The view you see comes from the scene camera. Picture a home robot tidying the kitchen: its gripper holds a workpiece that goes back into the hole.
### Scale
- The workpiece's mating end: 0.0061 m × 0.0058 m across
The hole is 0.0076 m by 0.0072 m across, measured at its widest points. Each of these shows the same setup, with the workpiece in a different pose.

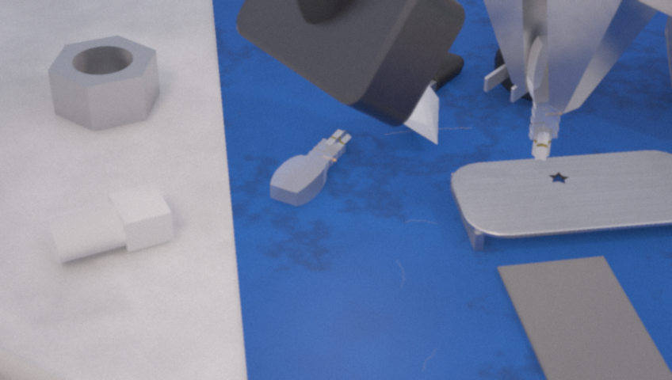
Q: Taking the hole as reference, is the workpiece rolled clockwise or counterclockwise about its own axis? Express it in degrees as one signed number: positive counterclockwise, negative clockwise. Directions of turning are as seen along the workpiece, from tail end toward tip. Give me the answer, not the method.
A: 0
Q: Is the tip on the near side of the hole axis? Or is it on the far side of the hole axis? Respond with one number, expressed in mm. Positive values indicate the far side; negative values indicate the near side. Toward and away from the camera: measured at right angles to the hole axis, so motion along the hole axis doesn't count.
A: -2.8

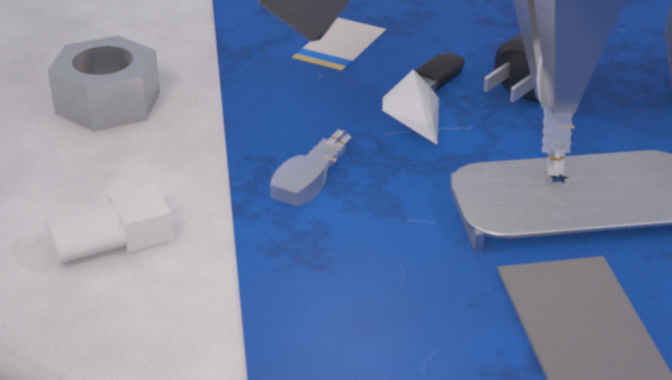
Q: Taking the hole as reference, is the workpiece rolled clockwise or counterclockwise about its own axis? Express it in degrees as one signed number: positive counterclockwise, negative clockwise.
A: -12
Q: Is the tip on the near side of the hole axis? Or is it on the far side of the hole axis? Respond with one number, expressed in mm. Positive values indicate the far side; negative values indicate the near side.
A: -0.6

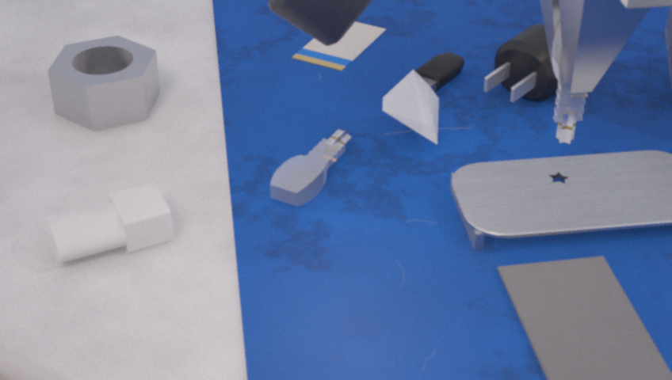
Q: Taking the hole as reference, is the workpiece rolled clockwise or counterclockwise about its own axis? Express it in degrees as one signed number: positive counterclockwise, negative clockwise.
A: 0
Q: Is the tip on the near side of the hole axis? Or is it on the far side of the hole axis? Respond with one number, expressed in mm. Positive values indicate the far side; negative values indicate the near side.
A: 0.0

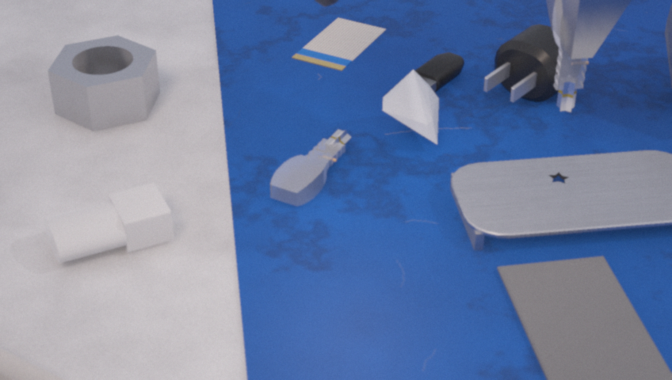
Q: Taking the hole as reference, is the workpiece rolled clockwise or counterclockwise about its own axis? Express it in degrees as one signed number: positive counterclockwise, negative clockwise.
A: 1
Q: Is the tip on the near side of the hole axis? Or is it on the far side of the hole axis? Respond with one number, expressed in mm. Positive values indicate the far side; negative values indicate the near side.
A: 3.0

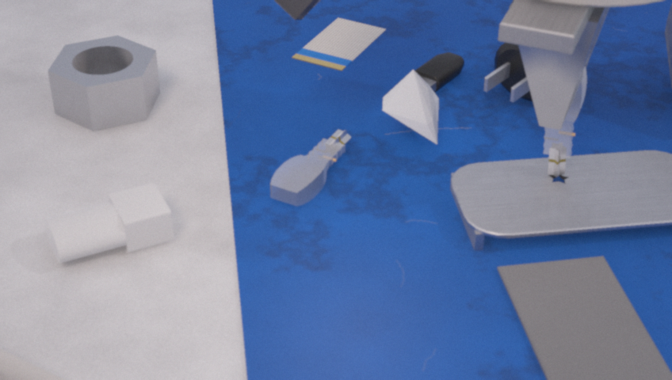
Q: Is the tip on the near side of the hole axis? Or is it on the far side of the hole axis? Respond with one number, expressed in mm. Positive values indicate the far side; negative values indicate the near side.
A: 2.3
